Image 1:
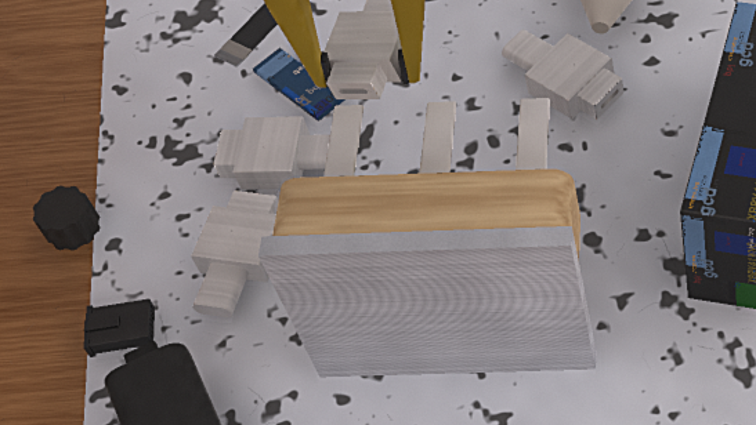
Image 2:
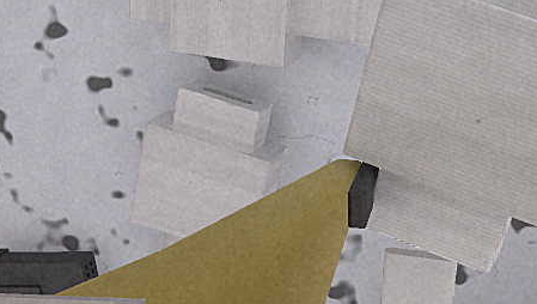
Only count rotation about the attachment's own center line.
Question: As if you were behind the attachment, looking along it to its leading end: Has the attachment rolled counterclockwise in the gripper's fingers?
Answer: no
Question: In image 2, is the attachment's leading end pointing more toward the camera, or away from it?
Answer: away
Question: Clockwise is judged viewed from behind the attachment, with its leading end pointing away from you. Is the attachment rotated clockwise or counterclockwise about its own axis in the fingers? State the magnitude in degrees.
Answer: clockwise, 13°
